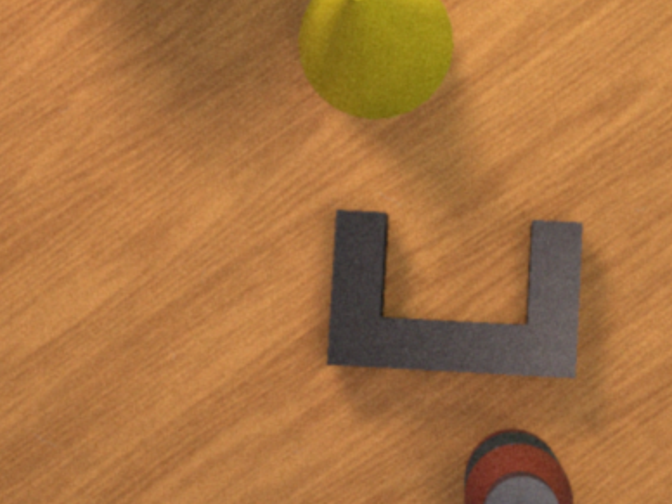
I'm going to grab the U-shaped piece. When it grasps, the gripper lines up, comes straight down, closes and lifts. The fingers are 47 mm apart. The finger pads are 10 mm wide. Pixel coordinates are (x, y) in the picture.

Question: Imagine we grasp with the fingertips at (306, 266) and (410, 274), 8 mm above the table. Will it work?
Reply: Yes
